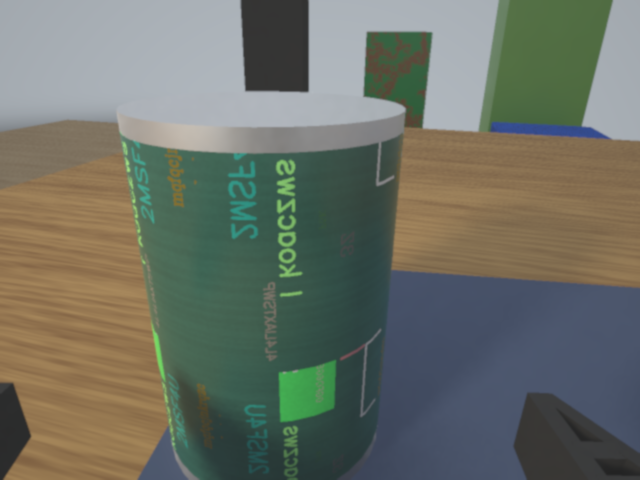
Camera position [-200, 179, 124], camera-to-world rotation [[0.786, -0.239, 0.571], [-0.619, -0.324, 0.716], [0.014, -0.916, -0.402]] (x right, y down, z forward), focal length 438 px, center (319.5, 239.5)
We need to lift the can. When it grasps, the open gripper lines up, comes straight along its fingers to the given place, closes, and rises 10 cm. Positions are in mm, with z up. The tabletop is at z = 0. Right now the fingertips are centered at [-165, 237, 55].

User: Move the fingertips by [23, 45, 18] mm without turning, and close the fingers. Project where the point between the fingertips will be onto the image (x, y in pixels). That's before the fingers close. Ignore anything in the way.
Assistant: [254, 238]

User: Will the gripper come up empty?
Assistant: No
